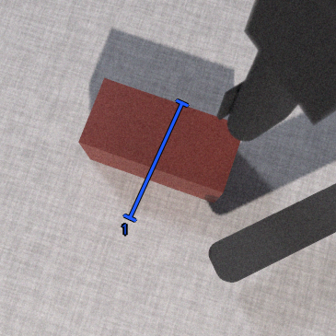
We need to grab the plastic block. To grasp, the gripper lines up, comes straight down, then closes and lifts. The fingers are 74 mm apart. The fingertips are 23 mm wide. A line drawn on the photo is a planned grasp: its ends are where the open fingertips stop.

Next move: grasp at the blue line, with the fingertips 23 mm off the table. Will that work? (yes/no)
yes
